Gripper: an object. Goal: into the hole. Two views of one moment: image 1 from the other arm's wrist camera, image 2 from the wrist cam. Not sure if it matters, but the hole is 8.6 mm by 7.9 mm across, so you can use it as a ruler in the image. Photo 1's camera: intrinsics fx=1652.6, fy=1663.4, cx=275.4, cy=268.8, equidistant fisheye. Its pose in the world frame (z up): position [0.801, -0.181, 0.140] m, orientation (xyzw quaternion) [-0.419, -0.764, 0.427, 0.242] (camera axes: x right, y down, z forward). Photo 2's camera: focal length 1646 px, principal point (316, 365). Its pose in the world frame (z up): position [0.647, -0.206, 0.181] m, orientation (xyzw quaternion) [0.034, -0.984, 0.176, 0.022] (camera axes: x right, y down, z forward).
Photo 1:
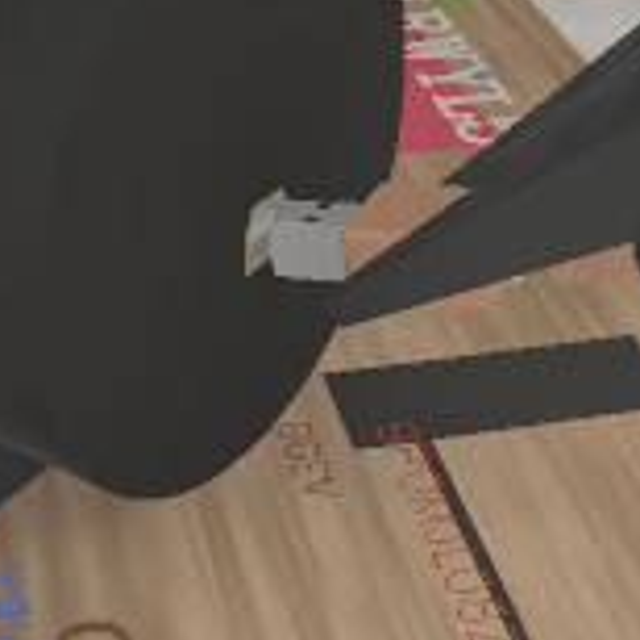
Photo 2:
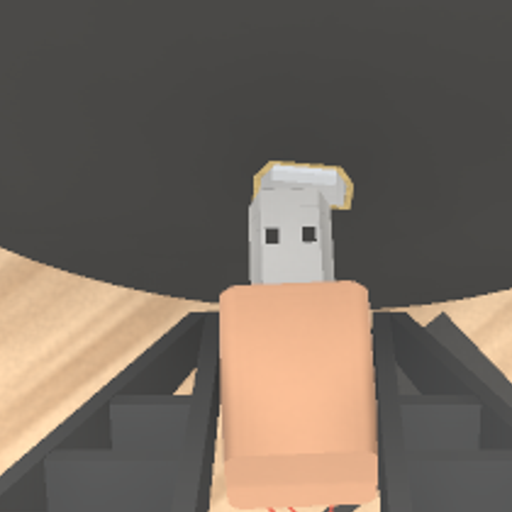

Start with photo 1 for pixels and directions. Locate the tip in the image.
(282, 235)
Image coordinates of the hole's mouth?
(266, 229)
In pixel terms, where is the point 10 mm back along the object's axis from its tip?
(352, 240)
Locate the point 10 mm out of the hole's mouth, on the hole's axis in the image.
(333, 251)
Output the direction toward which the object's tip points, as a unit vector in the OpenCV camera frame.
[-0.88, -0.07, 0.47]
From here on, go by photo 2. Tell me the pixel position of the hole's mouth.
(303, 185)
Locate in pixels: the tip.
(289, 209)
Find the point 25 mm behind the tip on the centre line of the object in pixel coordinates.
(299, 432)
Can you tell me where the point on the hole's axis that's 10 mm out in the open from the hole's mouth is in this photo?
(296, 277)
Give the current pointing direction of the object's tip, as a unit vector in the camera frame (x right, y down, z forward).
[-0.05, -0.86, 0.52]
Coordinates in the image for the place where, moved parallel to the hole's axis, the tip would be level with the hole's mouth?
(291, 180)
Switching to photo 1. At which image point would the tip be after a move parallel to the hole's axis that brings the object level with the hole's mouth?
(261, 228)
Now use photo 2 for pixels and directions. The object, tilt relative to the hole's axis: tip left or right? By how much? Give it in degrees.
Left, 6°
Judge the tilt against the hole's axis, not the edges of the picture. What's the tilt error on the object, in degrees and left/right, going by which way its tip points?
6° left
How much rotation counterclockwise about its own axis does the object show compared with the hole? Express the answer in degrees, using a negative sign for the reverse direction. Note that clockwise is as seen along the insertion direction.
+4
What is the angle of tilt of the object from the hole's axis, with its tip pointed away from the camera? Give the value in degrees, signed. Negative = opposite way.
+11
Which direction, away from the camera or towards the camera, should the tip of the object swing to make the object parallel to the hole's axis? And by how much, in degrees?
Towards, 11°
